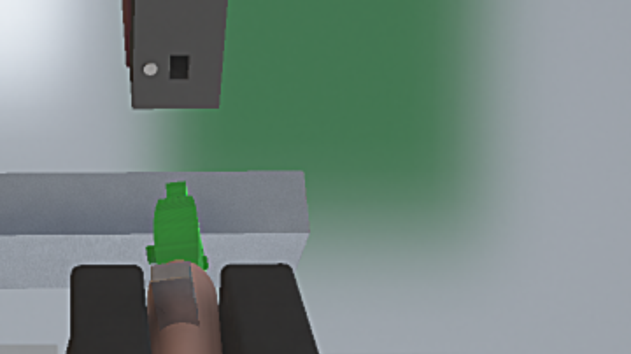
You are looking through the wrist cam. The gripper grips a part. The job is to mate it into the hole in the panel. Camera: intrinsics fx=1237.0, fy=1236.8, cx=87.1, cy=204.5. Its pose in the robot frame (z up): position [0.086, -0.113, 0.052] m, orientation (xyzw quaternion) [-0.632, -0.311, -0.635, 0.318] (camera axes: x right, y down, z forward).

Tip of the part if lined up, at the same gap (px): (196, 210)
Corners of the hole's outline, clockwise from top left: (170, 56), (188, 56), (187, 79), (169, 79)
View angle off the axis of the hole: 33°
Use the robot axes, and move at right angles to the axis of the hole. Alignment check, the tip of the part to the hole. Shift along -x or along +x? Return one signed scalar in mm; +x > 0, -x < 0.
2.8
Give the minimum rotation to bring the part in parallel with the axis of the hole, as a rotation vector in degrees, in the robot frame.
[-3, 0, 4]
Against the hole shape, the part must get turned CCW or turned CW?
CW
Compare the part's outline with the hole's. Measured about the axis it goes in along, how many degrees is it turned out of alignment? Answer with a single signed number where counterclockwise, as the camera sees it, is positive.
+10 degrees
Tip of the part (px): (177, 193)
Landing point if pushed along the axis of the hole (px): (162, 52)
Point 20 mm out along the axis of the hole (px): (188, 145)
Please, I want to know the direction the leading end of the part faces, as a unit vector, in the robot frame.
[0.04, 1.00, 0.04]
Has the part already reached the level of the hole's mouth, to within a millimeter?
No
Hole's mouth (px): (179, 67)
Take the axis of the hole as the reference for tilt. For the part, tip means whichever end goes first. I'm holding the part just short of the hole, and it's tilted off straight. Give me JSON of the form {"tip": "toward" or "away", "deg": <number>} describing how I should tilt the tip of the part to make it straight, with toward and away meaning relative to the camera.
{"tip": "toward", "deg": 4}
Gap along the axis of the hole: 34.3 mm
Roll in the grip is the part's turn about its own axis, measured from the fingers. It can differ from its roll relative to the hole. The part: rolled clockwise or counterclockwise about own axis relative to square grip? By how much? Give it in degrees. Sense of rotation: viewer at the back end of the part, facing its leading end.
Counterclockwise, 10°
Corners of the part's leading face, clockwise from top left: (165, 182), (185, 180), (189, 204), (170, 207)
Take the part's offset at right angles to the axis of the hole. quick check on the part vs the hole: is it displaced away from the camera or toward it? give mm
toward the camera, 3.1 mm
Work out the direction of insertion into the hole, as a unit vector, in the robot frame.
[-0.03, 1.00, 0.00]
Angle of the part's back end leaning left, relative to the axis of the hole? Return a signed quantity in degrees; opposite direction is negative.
2
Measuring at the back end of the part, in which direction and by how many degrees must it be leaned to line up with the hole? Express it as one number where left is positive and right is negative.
-2°
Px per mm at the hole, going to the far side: 5.5
